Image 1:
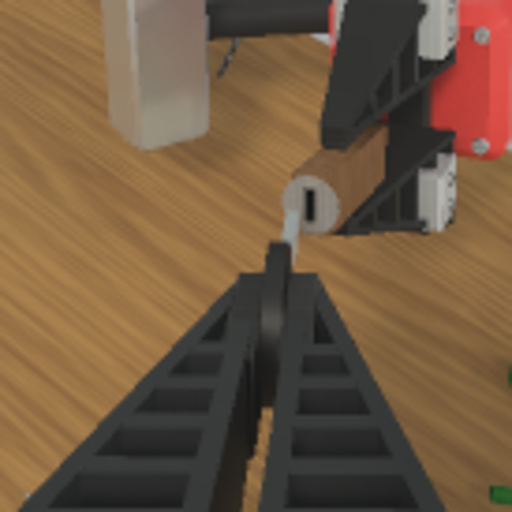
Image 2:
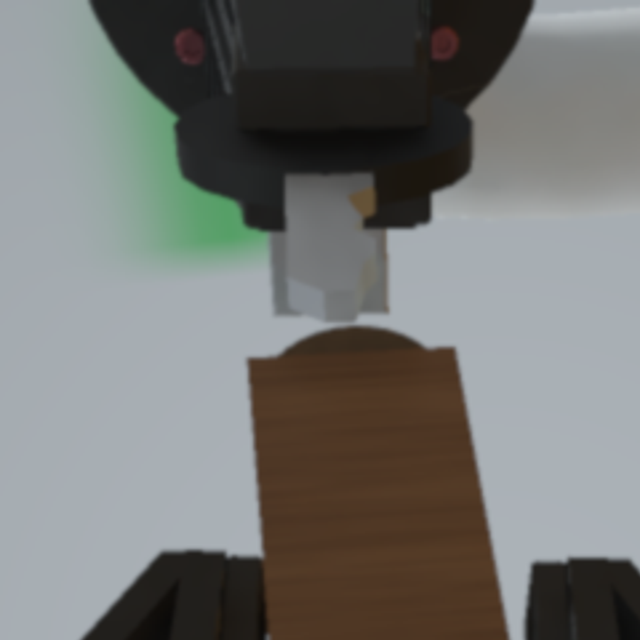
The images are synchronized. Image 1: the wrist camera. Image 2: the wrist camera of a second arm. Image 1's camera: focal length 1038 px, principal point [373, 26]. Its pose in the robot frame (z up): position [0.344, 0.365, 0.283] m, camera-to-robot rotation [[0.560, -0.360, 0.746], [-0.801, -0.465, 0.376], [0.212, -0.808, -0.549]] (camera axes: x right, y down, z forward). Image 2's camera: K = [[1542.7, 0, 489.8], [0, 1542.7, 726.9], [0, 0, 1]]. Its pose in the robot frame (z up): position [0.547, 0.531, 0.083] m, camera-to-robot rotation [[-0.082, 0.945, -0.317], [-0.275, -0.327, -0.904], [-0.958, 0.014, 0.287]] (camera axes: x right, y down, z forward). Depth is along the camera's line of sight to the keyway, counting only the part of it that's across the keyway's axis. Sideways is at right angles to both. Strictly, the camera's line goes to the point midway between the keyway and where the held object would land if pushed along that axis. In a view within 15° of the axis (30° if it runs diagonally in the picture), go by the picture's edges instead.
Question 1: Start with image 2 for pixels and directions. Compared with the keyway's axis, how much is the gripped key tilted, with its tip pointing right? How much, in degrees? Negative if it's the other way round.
-1
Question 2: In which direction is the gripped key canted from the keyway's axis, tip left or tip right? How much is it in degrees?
left, 1°
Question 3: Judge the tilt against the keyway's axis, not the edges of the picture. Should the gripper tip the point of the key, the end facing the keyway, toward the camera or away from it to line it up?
Away from it
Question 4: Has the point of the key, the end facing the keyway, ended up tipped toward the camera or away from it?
Toward the camera
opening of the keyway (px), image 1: [310, 205]
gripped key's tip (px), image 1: [293, 221]
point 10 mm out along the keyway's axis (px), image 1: [292, 222]
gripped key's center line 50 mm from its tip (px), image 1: [273, 353]
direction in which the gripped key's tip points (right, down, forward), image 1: [-0.01, -0.26, 0.97]
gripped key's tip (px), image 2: [339, 306]
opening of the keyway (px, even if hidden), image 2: [353, 400]
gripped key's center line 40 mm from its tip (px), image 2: [325, 143]
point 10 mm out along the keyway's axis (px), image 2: [340, 303]
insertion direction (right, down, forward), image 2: [0.14, 0.83, -0.54]
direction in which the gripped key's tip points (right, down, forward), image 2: [0.11, 0.60, -0.79]
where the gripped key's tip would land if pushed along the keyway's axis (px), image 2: [352, 399]
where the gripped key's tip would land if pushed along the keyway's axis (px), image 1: [310, 204]
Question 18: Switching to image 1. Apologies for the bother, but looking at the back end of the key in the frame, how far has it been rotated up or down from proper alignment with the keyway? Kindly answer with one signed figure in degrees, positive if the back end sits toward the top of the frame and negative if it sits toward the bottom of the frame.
-16°
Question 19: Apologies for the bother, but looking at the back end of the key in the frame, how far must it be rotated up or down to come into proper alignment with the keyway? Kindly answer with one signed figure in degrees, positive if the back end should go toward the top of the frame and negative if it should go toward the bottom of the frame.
+16°
